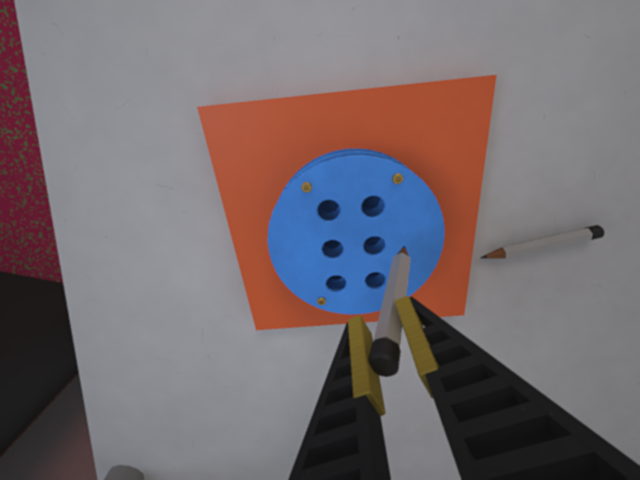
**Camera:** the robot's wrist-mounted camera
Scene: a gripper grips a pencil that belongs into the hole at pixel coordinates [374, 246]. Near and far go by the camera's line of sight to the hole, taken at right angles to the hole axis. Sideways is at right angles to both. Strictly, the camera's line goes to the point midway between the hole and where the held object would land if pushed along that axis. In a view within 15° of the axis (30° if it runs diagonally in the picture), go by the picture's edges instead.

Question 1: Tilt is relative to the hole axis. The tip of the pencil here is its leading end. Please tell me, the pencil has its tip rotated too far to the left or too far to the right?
Too far to the right.
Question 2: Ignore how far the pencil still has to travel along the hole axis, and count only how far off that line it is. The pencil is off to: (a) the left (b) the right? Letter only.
b
